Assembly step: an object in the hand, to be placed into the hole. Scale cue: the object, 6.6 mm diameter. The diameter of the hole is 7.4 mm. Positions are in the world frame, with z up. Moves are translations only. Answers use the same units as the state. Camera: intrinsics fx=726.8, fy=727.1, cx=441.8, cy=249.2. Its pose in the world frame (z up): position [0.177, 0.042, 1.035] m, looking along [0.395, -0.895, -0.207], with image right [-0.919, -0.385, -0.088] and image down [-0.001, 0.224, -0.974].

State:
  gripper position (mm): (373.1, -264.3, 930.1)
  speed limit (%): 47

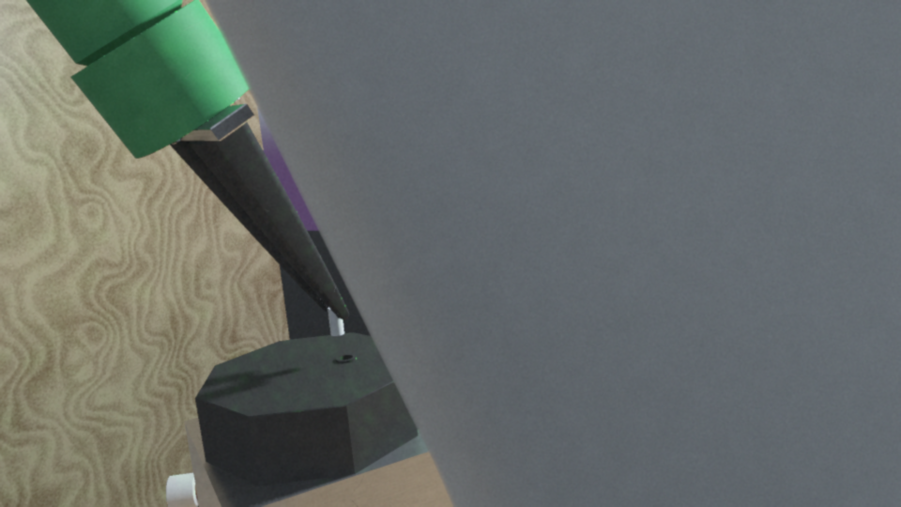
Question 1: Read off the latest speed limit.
47%
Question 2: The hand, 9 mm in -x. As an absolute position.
(364.1, -264.3, 930.1)
